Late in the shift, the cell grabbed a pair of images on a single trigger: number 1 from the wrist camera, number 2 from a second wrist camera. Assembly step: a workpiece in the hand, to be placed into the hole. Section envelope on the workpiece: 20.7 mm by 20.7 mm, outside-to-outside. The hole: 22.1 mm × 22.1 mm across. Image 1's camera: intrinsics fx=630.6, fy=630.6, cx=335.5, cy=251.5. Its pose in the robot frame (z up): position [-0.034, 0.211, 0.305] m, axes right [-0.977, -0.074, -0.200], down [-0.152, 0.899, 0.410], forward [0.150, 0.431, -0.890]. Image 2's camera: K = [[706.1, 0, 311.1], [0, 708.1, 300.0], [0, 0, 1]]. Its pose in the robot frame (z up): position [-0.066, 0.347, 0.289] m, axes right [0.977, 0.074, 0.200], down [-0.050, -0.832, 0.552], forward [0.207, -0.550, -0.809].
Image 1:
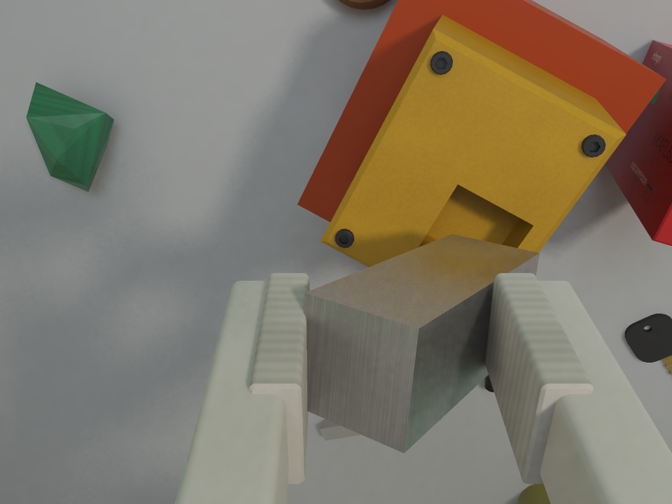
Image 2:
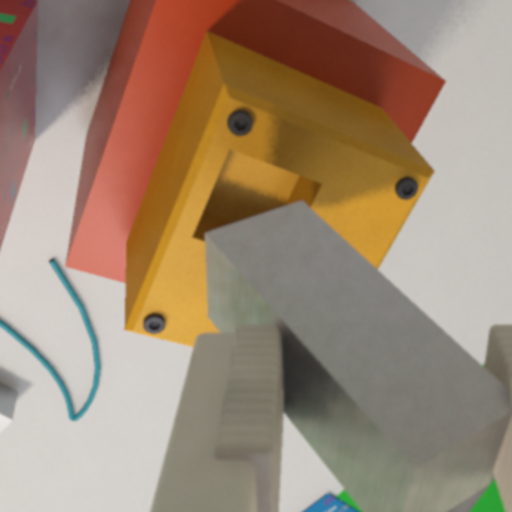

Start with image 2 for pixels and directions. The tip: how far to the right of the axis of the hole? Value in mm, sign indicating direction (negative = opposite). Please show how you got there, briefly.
Tip at [254, 259], hole at [256, 210]
Gap along the axis ≈ 23.2 mm
Pushed straight in, it lands at [239, 205]
Its miss has a component of 15.0 px left
Scale that way ≈ 4.55 px/mm
Offset = 15.0 / 4.55 = 3.3 mm
Final answer: -3.3
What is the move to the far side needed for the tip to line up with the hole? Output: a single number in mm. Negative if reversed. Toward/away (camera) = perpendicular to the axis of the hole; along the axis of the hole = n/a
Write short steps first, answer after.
Image 2: tip at [254, 259], hole at [256, 210]
Image 1: tip at [487, 286], hole at [472, 239]
Let g be the gap along the axis, d the offset away from image 2's camera, and s the offset to the right in image 2
s ≈ -3.3 mm
In image 2 it looks 8.8 mm out along the axis: 0.47 g + 0.88 d + 0.02 s = 8.8
In image 1 it looks 10.8 mm out along the axis: 0.39 g - 0.91 d + 0.12 s = 10.8
Solving: g = 23.2 mm, d = -2.3 mm
Final answer: 2.3
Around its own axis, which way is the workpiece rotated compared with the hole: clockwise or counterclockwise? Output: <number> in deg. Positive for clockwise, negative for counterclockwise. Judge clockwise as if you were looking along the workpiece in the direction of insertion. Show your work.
Across its tip, its midline runs from [206, 277] to [298, 243]
Matched to the hole, that would run from [210, 257] to [293, 262]
So it's rolled about 26° counterclockwise
Final answer: -26
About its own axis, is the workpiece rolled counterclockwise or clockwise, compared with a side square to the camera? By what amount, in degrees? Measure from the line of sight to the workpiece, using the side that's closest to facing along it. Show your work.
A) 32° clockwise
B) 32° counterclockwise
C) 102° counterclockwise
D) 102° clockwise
Across its tip, its midline runs from [206, 277] to [298, 243]
Square to the camera, that would run from [214, 296] to [293, 223]
So it's rolled about 32° clockwise
Final answer: A
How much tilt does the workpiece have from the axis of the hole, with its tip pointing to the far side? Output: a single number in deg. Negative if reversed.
-15
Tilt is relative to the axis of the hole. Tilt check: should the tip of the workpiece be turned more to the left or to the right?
right
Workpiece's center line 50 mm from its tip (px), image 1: [375, 356]
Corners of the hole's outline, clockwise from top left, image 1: [457, 184], [533, 225], [487, 290], [415, 252]
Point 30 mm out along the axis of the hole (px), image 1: [471, 292]
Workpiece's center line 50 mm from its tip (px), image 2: [424, 443]
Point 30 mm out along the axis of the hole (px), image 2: [279, 283]
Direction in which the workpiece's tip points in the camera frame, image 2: [-0.57, -0.59, 0.58]
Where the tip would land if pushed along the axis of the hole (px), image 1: [486, 245]
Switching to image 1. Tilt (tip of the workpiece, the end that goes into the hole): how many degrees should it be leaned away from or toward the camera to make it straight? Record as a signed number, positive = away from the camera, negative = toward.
-13°
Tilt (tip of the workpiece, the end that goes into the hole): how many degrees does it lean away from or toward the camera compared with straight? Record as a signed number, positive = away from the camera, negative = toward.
13°
